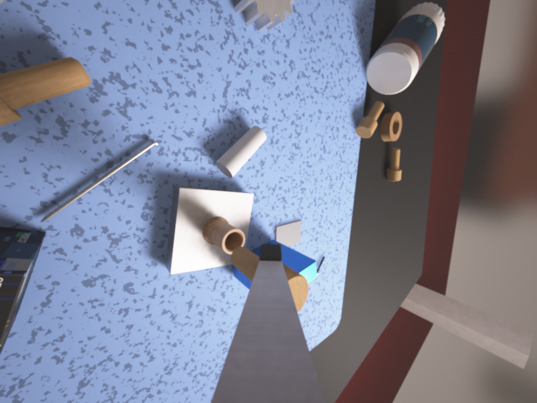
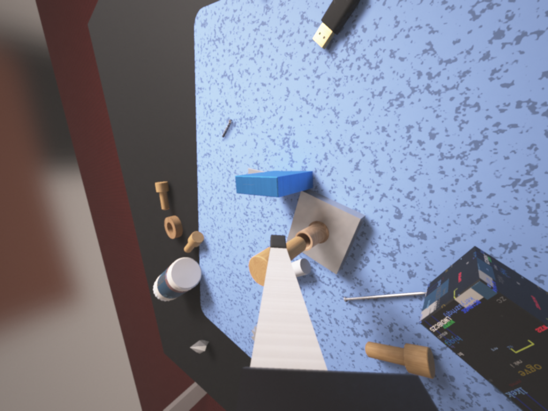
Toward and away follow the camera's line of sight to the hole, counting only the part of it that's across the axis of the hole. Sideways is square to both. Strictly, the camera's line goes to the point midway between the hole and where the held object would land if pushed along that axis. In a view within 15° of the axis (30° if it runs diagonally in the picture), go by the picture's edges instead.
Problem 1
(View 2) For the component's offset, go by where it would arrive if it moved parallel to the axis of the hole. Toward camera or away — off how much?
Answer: 5.3 mm toward the camera.
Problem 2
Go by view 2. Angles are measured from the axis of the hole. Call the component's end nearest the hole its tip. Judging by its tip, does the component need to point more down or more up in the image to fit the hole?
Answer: down
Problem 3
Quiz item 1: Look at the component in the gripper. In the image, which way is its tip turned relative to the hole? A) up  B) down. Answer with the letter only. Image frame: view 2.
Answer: A
